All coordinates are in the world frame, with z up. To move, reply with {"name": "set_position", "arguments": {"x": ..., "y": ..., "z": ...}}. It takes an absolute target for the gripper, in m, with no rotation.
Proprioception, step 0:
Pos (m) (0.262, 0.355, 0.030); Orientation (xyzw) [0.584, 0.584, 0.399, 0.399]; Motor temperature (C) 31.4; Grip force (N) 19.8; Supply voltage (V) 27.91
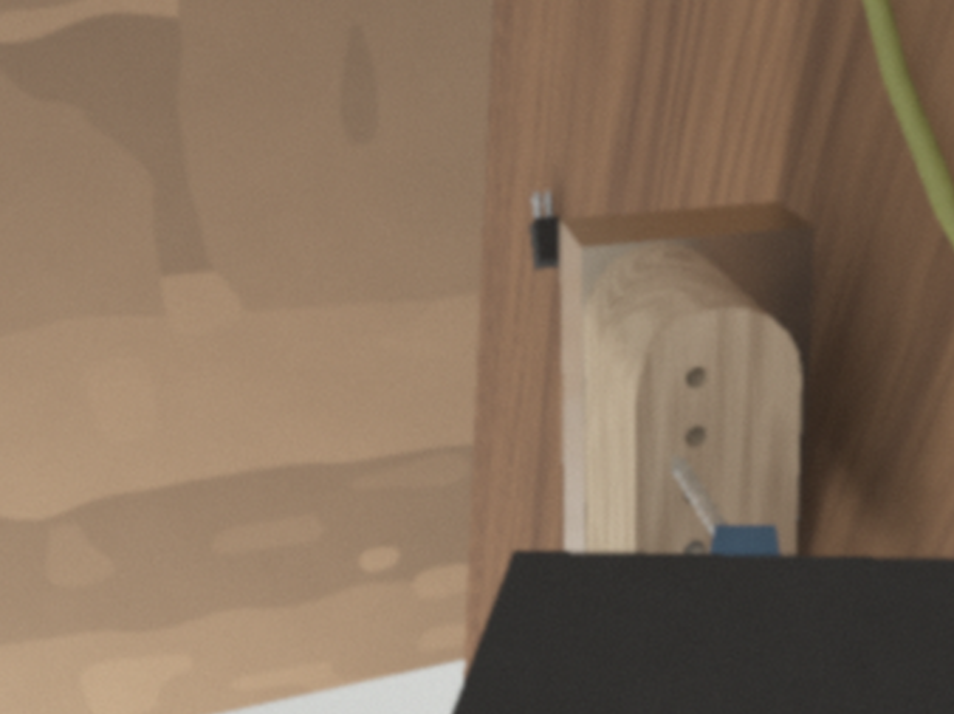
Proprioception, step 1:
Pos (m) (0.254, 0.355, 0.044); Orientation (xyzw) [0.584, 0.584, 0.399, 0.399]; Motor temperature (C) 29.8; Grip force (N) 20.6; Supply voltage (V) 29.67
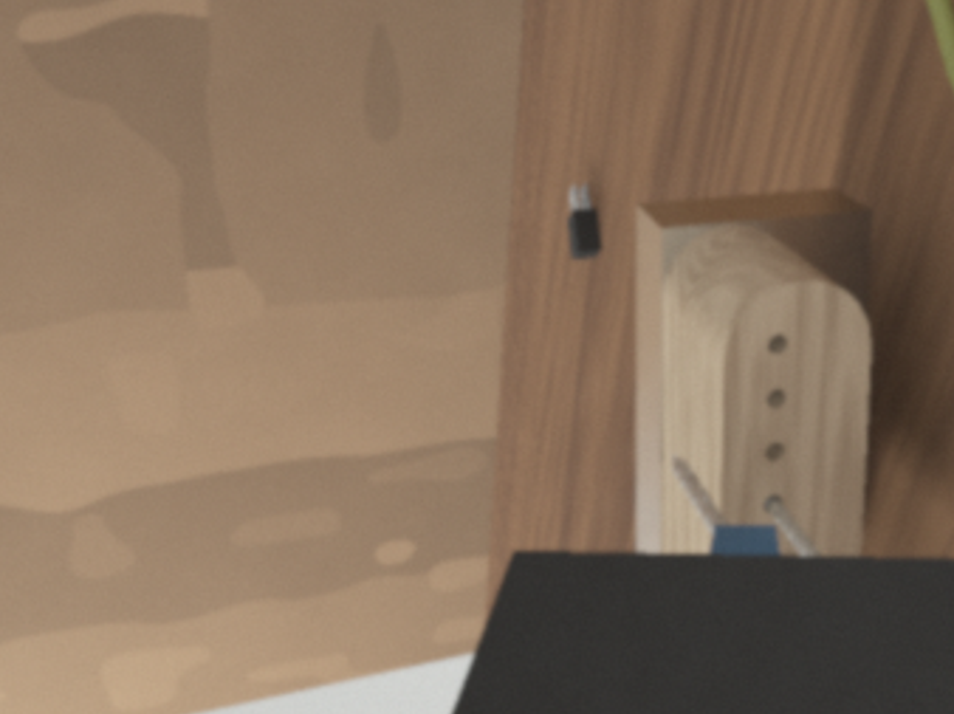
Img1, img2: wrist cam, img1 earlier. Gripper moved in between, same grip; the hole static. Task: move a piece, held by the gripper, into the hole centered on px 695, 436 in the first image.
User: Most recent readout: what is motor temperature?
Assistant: 29.8 C
